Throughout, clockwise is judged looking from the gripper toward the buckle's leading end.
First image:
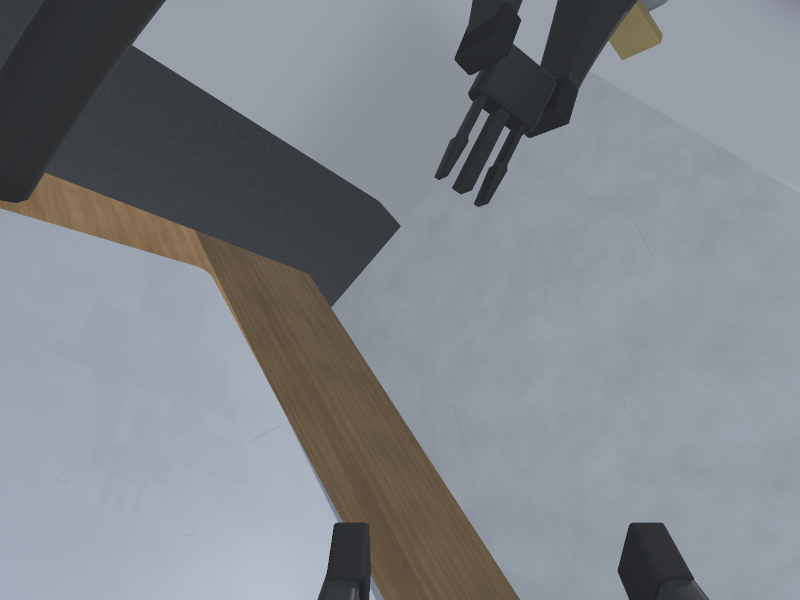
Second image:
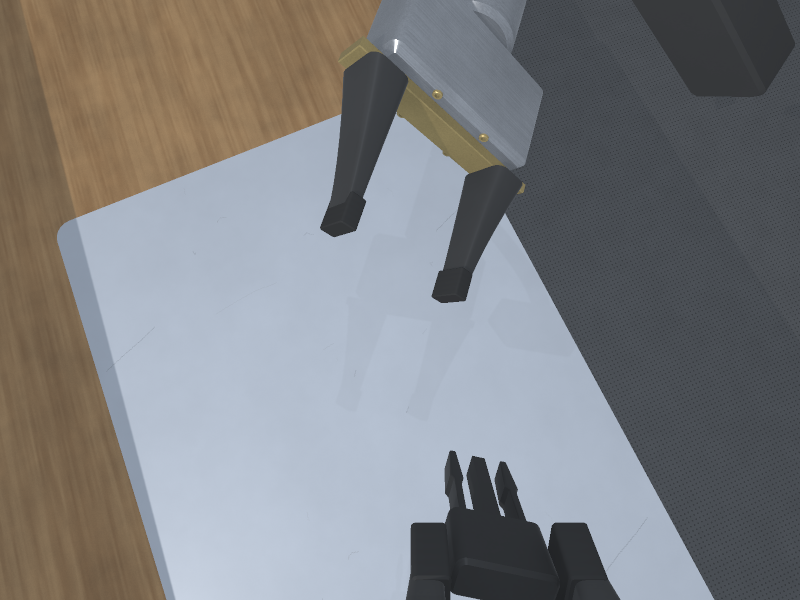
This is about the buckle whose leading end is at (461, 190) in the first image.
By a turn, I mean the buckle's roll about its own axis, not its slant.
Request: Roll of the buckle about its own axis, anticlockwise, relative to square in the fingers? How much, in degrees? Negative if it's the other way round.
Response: -13

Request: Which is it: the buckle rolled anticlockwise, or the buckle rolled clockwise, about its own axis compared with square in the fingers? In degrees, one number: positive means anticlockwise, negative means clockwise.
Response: -13
